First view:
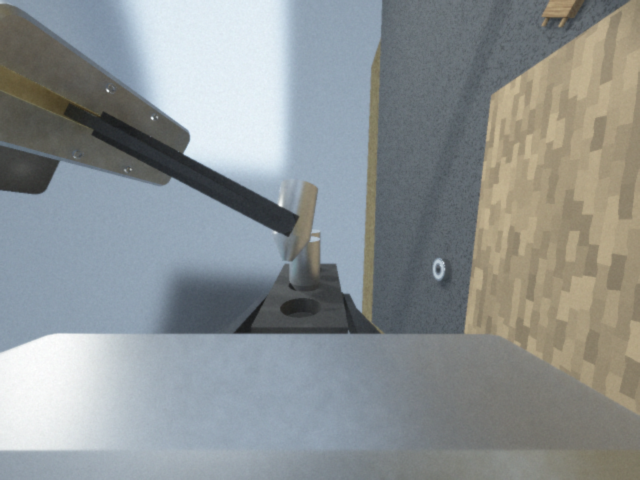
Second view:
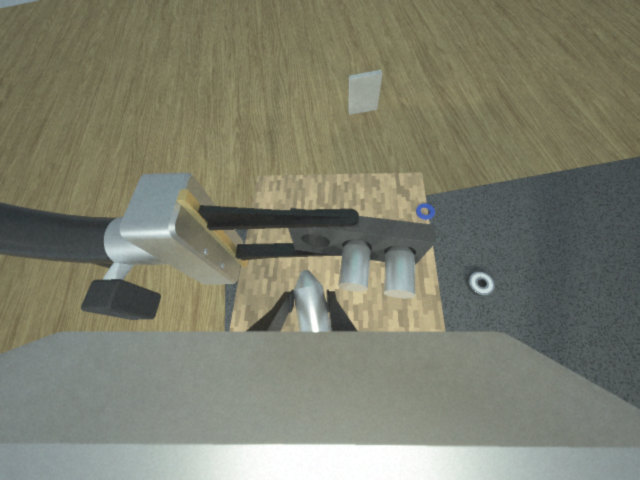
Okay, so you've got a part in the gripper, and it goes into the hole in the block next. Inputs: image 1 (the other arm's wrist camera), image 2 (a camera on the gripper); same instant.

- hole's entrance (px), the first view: (300, 307)
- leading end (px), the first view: (287, 260)
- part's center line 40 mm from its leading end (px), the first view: (297, 198)
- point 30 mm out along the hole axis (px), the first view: (300, 262)
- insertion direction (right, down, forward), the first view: [0.00, 0.98, 0.17]
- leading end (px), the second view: (305, 270)
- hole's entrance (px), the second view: (315, 240)
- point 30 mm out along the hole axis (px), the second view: (309, 272)
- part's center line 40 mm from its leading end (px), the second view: (314, 322)
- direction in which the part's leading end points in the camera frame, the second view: [-0.19, -0.93, 0.32]
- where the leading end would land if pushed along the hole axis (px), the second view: (311, 236)
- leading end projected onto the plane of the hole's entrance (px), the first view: (288, 309)
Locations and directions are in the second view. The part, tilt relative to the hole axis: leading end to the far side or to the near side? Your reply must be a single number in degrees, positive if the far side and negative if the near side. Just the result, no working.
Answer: -5.7
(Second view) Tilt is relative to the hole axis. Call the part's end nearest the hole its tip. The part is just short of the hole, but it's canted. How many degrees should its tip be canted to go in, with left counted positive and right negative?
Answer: -21.1°
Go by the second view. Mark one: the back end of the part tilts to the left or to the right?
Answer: right
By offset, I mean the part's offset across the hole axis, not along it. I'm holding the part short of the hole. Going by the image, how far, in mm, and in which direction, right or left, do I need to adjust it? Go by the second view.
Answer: 4 mm, right
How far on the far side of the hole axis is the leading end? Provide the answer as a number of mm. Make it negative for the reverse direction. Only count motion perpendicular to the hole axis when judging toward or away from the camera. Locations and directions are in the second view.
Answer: -7
